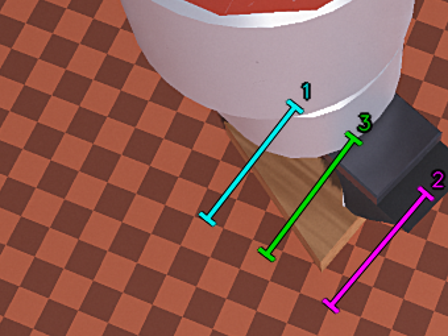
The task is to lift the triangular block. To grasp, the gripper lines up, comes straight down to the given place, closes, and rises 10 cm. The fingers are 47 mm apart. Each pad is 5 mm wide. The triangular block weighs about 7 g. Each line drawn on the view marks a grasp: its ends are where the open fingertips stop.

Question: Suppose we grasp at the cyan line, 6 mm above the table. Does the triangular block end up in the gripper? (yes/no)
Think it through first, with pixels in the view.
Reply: Open fingertips: (207, 218) and (295, 106)
Way in: clear.
The fingers overlap it by 7 mm from their tips.
Width at the pads: 9 mm
Once gripped, the pads press on it about 15° from head-on.
Weight: about 7 g
Center of mass: (310, 194), 22 mm horizontally from the middle of where it's gripped
The pads can hold that.
Answer: yes
